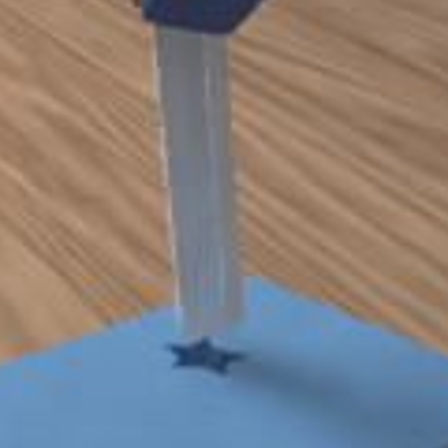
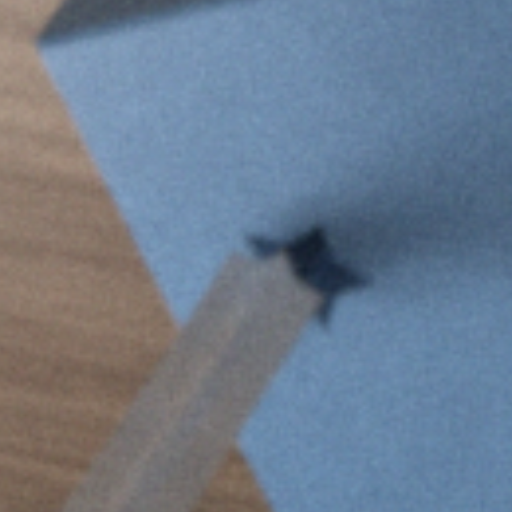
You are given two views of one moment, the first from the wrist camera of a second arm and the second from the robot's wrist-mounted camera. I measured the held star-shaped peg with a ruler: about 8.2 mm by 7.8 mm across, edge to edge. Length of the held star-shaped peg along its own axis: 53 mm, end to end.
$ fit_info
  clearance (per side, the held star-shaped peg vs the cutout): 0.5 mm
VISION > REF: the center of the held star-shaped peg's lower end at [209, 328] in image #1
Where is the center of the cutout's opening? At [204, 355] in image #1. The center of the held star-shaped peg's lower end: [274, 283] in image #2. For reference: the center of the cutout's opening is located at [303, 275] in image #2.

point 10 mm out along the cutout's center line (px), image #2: [262, 354]
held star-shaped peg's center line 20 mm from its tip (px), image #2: [155, 469]

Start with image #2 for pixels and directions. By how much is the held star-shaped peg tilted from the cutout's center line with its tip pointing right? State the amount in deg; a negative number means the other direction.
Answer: 4

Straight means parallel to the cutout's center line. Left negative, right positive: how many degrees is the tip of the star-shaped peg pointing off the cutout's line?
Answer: 4°

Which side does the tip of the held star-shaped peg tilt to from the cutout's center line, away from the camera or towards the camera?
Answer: towards

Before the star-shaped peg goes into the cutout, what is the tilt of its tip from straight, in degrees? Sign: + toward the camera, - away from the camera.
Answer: +12°
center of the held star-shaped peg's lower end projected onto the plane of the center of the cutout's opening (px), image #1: [206, 349]
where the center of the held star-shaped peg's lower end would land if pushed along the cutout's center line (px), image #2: [285, 262]
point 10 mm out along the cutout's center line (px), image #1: [215, 277]

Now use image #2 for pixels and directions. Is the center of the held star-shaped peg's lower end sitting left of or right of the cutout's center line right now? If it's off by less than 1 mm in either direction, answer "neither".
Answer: left

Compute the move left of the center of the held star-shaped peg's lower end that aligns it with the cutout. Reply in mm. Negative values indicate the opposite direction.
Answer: -1.8
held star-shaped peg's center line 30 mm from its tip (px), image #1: [188, 68]
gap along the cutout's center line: 2.8 mm
